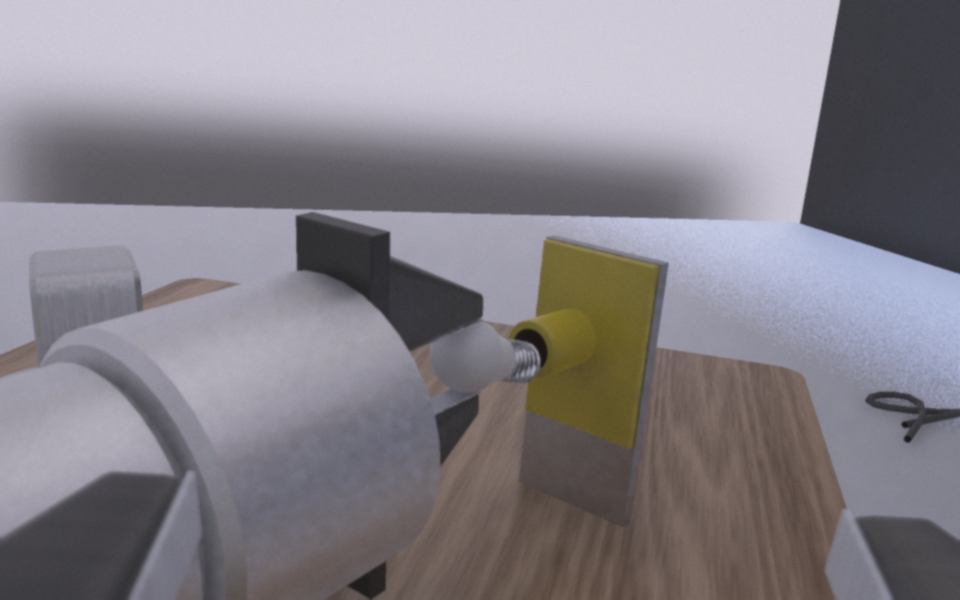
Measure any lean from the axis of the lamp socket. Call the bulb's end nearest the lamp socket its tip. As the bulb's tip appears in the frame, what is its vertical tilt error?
Tip tilted down

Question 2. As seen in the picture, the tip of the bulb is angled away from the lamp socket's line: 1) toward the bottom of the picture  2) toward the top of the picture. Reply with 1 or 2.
1

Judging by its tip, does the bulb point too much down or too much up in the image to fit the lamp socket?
down

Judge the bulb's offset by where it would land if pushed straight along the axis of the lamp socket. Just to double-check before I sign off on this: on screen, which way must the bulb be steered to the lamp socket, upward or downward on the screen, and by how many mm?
Upward, 3.1 mm
